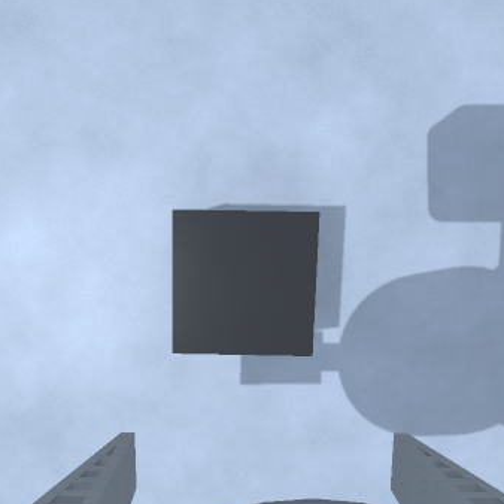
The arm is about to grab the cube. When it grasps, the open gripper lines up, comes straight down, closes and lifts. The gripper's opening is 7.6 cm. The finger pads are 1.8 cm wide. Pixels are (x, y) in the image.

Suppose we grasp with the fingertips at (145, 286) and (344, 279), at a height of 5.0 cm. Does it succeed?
Yes
